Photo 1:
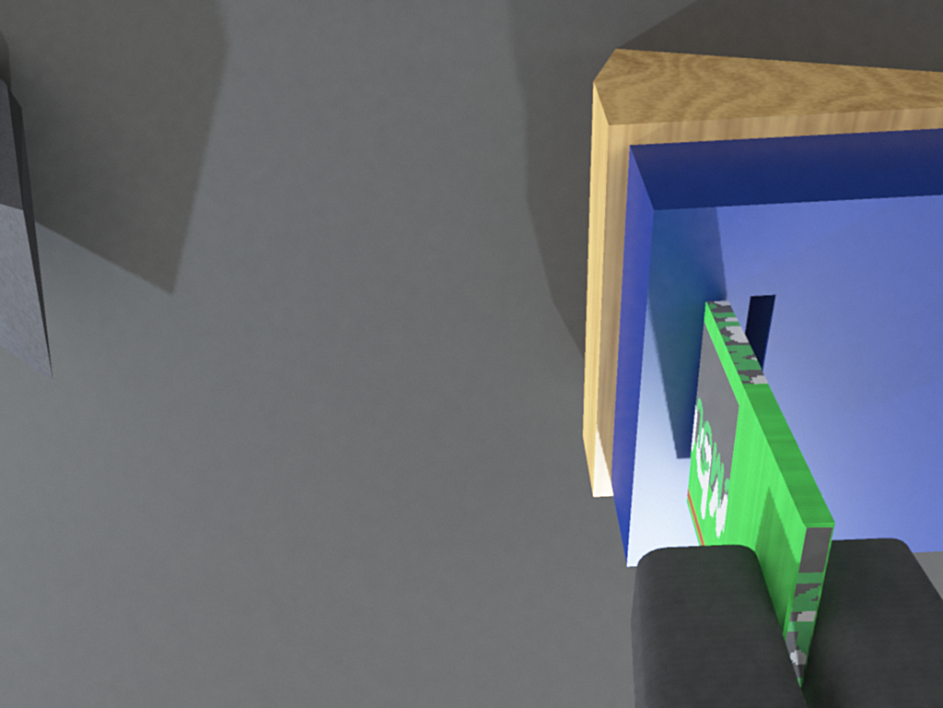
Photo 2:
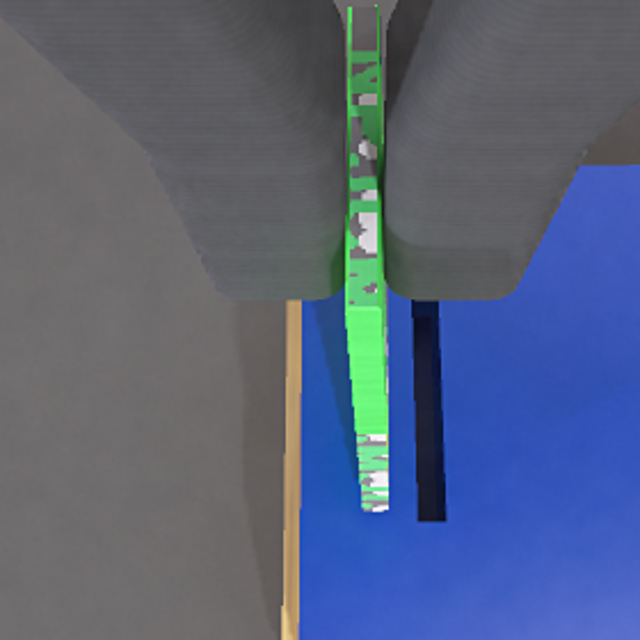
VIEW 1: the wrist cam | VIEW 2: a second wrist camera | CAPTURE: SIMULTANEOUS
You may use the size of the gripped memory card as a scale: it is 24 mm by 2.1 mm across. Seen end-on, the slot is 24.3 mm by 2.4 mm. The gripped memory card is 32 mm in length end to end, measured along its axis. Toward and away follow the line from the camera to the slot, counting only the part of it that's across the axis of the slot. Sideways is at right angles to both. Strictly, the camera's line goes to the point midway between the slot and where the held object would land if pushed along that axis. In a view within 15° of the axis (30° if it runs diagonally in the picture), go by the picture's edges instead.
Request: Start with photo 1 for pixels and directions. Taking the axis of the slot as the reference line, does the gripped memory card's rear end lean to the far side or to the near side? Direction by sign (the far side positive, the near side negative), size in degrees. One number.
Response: -6
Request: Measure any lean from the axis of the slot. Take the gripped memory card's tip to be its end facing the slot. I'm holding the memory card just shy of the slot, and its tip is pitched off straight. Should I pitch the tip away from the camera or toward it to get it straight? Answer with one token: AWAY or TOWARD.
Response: TOWARD
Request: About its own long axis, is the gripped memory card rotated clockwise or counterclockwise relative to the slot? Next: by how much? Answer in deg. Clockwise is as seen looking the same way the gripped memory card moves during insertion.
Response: clockwise, 1°
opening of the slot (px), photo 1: (747, 395)
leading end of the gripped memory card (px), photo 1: (705, 406)
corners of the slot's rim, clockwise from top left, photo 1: (750, 295), (776, 294), (744, 480), (721, 481)
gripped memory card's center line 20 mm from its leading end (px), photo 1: (754, 540)
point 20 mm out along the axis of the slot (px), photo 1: (806, 543)
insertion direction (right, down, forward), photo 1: [-0.02, -0.60, 0.80]
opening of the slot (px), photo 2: (427, 385)
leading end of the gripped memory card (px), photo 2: (375, 379)
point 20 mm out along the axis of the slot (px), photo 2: (440, 285)
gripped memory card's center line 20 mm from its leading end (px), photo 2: (369, 250)
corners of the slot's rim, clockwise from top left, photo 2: (410, 259), (437, 259), (446, 522), (417, 522)
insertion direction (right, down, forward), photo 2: [0.00, 0.39, 0.92]
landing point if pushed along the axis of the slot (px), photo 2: (375, 385)
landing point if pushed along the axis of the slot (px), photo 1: (702, 397)
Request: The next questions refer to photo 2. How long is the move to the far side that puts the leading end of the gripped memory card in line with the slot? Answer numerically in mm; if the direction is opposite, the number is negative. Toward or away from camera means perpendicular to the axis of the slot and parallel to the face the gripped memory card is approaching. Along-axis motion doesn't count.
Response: 0
